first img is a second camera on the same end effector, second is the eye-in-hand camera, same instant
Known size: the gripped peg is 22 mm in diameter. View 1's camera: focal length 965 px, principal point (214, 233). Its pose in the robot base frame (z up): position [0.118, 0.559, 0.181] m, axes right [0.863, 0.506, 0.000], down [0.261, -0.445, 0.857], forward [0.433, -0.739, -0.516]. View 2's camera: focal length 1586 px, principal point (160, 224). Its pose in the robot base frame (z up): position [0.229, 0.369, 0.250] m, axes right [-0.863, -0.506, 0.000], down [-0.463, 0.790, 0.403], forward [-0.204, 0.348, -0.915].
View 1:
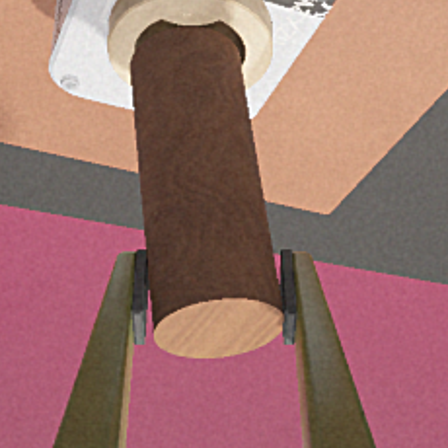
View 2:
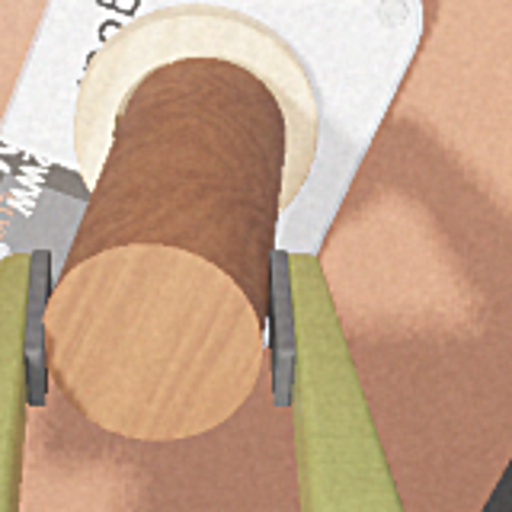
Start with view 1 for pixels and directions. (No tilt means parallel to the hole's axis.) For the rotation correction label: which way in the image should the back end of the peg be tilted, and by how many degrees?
Left, 7°
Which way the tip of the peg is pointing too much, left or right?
It points too much to the left.
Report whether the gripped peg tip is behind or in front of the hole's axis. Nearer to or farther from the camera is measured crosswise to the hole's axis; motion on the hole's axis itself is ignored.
behind
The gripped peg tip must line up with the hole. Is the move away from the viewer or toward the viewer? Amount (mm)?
toward, 0.8 mm
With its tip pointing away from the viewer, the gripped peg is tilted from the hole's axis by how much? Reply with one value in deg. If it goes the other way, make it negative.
+1
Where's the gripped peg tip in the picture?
(185, 65)
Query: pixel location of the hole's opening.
(190, 53)
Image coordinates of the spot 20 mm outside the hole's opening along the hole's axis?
(188, 135)
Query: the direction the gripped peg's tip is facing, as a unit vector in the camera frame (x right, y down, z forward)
[-0.11, -0.85, 0.52]
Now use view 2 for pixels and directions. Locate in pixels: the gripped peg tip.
(203, 136)
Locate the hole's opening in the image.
(195, 135)
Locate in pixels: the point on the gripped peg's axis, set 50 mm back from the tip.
(160, 308)
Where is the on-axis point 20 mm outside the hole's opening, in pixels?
(199, 193)
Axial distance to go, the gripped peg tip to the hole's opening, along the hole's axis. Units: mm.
2.4 mm
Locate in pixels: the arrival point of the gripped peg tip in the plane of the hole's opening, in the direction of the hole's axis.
(203, 129)
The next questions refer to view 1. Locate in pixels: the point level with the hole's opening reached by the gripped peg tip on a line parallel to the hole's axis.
(185, 56)
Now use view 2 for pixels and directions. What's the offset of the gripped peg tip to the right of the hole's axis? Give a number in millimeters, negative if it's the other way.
+1.0
